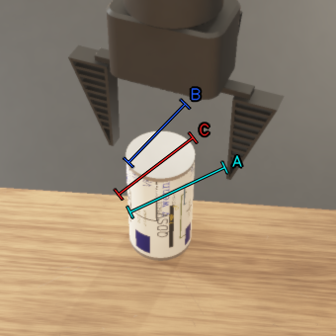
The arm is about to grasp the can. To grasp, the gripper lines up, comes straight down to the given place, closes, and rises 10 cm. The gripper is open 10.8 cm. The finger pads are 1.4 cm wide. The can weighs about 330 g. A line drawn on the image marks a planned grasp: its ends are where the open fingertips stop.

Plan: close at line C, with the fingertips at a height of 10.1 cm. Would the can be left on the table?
No
